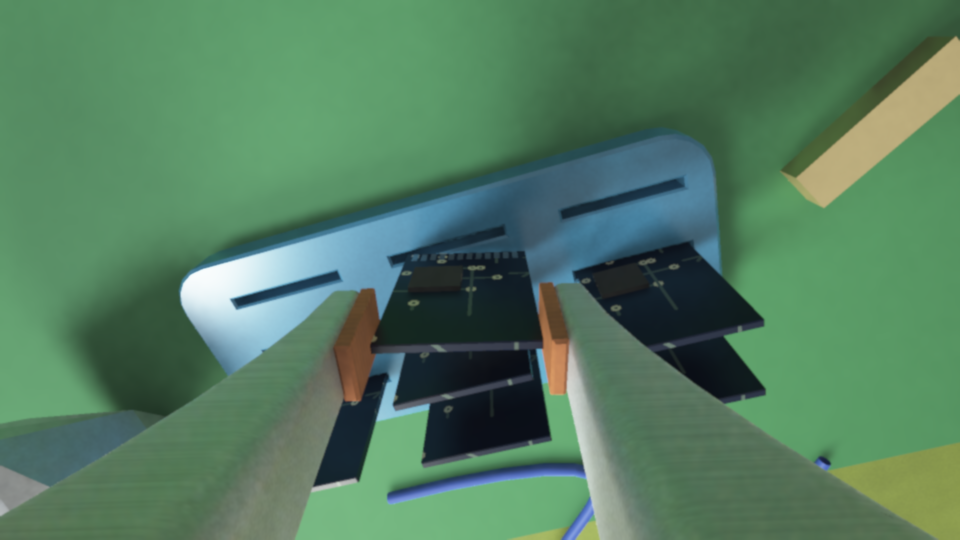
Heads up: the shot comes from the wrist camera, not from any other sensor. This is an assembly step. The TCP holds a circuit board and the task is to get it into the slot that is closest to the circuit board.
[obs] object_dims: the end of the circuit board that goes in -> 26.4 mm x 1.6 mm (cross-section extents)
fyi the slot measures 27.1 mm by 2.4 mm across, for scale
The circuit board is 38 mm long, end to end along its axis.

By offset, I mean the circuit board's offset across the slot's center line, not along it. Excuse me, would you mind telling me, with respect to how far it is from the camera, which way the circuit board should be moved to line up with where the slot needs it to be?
Nearer the camera
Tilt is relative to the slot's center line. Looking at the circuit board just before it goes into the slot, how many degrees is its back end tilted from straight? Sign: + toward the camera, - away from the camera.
+3.1°
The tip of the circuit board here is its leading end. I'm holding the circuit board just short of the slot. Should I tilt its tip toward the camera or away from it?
Toward the camera.
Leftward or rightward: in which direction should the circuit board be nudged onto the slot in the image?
Leftward
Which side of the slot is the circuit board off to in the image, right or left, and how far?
Right, 4.6 mm
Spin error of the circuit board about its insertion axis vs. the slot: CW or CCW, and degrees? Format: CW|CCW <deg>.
CW 14.2
